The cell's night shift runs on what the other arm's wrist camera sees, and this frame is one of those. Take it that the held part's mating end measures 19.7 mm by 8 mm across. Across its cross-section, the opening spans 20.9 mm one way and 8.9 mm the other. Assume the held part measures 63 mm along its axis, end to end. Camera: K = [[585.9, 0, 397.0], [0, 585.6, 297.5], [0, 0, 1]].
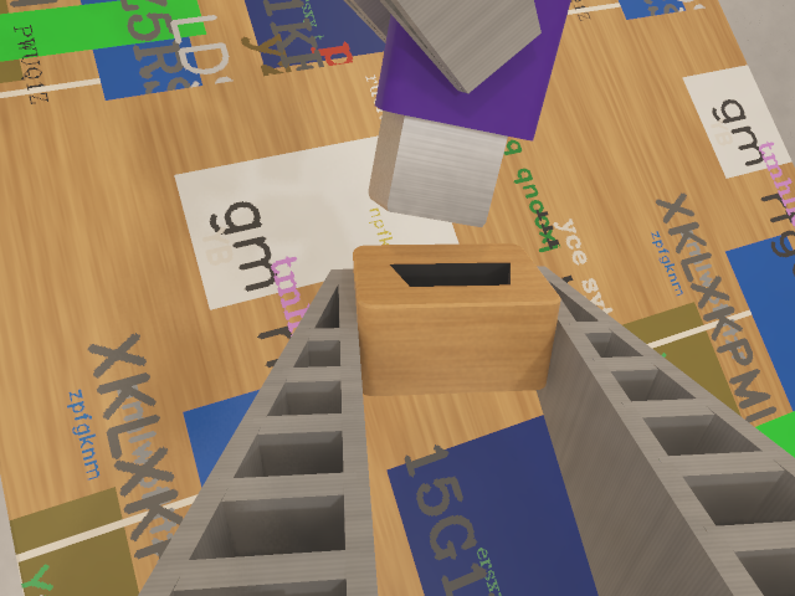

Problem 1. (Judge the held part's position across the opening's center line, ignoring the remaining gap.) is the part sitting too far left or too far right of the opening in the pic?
too far left

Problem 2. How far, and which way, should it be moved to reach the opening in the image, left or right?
4 mm right

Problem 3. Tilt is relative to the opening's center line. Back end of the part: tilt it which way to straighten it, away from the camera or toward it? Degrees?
Toward the camera, 8°

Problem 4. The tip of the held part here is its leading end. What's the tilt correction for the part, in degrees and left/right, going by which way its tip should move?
9° right

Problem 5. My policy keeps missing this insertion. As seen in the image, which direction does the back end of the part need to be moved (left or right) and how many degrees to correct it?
Left, 9 degrees
